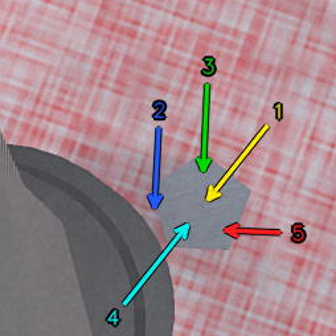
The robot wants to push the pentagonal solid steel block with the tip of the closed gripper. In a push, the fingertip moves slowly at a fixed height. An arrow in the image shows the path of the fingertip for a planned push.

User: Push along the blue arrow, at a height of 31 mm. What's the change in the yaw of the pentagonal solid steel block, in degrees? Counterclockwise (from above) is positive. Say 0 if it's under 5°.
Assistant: 39
